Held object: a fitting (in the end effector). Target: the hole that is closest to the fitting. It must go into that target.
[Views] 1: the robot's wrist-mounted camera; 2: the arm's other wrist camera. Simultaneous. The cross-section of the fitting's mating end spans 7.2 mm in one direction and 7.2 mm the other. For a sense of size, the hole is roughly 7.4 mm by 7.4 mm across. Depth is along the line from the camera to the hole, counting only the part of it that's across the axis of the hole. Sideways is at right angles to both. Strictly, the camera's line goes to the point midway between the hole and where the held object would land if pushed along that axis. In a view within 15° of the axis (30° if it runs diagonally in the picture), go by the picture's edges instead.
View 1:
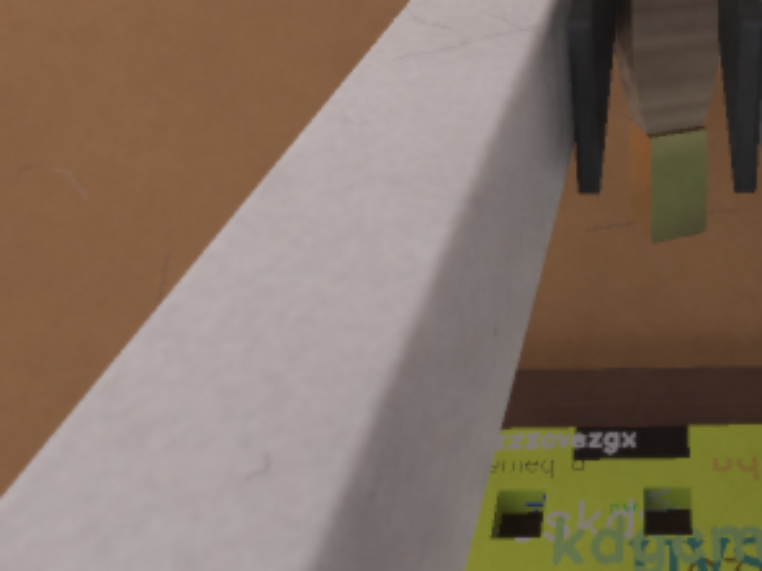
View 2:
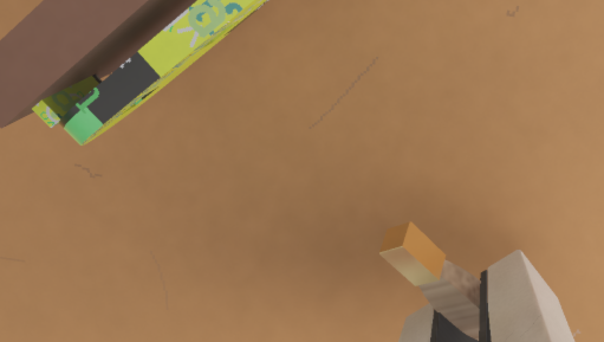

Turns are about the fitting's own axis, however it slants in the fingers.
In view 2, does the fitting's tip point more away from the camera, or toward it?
toward
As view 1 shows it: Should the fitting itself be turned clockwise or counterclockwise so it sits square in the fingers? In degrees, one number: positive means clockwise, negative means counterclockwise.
23
